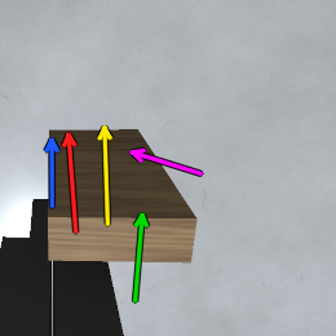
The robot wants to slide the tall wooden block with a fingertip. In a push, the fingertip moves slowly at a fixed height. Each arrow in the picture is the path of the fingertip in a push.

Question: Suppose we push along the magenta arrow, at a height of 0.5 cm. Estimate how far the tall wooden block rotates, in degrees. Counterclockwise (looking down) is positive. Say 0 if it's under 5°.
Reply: 0
